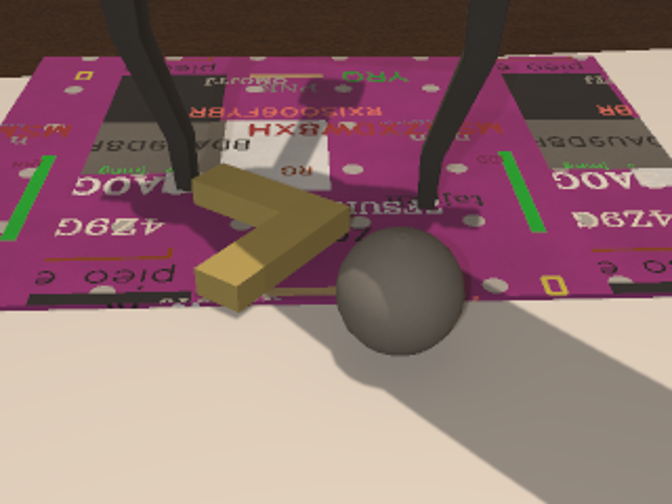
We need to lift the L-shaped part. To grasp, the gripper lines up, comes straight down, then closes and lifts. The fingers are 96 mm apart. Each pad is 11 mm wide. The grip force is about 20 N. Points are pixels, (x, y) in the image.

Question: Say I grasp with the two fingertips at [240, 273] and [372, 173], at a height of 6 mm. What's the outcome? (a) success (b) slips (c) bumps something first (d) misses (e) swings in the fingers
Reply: c
